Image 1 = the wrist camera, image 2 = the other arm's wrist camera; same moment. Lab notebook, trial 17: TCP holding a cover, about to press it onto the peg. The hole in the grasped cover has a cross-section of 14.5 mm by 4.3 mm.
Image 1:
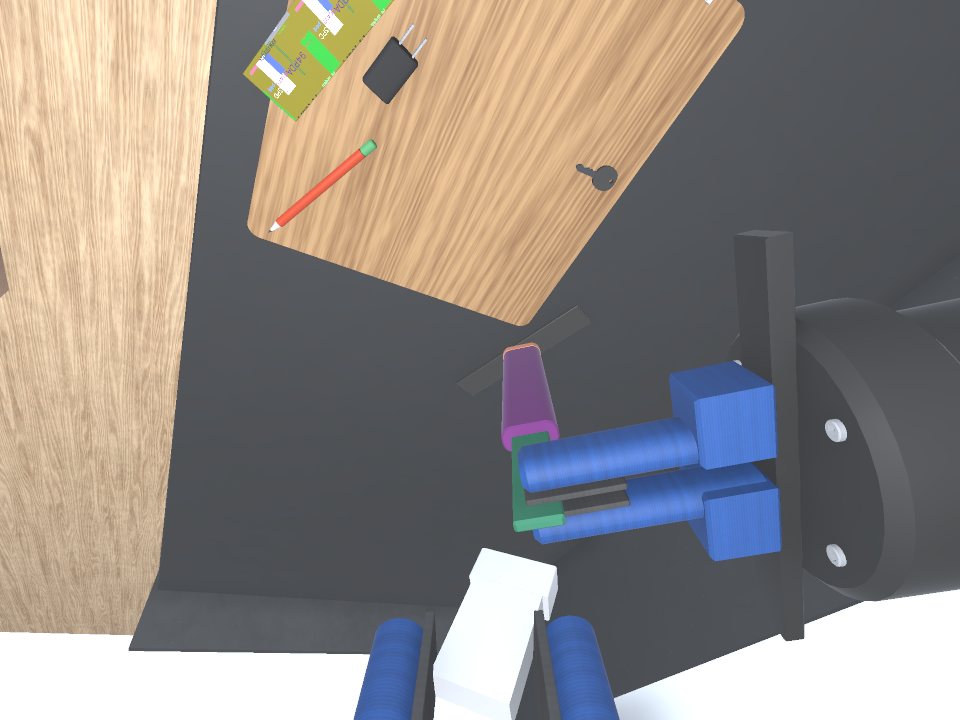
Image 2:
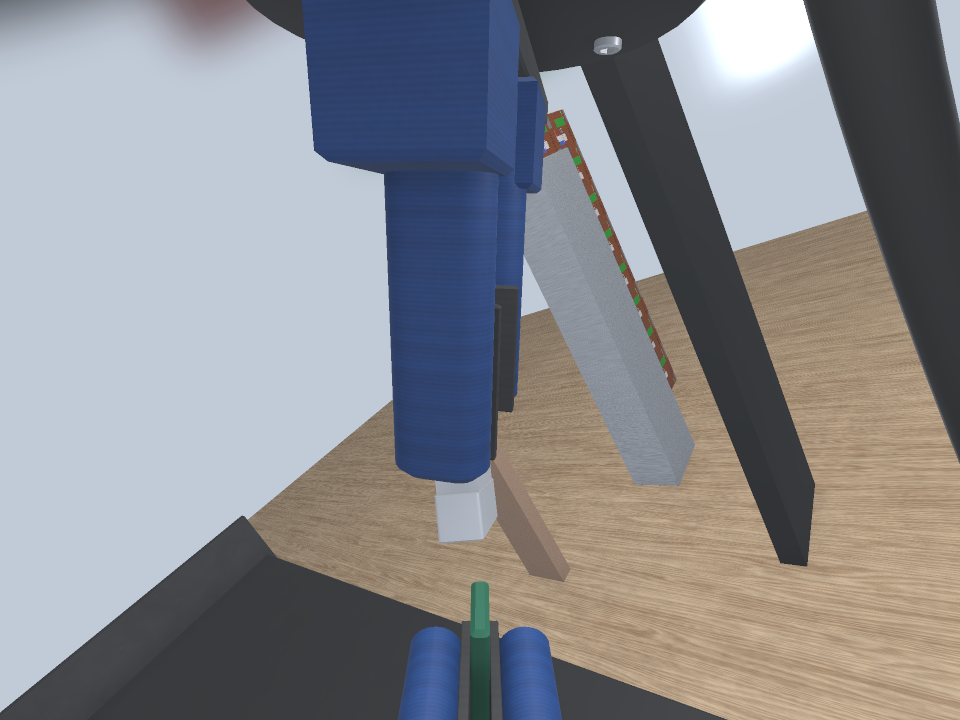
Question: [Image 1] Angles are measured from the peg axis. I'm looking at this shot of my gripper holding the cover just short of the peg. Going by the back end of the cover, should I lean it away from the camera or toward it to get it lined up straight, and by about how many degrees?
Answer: Toward the camera, 10°
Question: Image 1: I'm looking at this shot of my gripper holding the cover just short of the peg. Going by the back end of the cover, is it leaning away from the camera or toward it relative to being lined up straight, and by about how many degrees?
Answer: Away from the camera, 10°
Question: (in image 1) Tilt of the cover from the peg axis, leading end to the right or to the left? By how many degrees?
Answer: 20 degrees right
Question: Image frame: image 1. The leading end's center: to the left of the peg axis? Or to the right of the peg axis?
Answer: Left
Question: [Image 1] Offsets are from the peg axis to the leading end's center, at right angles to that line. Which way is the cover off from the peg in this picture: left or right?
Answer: left
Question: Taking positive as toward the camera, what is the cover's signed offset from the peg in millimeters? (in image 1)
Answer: -2.5 mm
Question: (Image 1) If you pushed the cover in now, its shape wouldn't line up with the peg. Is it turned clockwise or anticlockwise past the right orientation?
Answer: It's turned clockwise past it.
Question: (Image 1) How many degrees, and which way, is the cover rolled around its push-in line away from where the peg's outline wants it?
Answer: 9° clockwise.
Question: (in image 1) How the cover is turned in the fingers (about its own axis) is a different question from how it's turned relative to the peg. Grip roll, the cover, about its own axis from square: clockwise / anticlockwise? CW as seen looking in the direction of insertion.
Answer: Anticlockwise
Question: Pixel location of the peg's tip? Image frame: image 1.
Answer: [539, 525]
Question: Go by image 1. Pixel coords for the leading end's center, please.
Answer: [519, 567]
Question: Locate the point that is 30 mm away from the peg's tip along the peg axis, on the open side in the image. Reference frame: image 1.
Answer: [549, 623]
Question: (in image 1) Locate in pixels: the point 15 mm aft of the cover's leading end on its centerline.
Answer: [498, 625]
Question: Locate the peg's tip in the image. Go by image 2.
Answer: [479, 603]
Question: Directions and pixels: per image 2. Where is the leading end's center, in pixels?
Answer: [471, 529]
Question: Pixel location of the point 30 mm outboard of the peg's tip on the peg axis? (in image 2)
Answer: [479, 457]
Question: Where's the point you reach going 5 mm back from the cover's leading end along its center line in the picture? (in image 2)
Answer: [468, 503]
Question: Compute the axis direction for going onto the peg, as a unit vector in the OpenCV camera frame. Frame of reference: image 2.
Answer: [0.00, 0.97, 0.23]
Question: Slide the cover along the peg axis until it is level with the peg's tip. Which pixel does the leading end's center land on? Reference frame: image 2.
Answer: [471, 581]
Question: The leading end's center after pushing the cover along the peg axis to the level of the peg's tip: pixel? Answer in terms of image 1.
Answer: [518, 534]
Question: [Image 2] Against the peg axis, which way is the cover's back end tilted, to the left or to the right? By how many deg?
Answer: 6 degrees left
